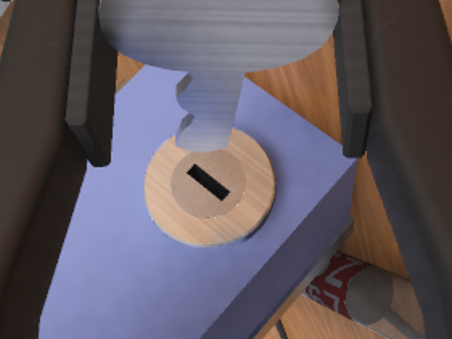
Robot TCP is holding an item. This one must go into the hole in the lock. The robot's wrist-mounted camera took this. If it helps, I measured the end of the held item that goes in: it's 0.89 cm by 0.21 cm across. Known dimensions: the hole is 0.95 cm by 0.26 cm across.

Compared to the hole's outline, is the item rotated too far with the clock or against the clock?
against

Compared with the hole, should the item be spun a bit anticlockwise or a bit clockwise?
clockwise

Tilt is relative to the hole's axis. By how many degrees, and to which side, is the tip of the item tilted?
7° to the left

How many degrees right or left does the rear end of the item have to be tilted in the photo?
7° left.

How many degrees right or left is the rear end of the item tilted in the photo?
7° right.

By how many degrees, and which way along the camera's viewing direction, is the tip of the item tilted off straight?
8° away from the camera

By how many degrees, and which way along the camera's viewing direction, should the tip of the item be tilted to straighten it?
8° toward the camera

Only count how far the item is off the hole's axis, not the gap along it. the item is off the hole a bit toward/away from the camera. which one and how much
toward, 3.7 mm

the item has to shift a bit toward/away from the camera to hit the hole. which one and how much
away, 3.7 mm

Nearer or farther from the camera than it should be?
nearer
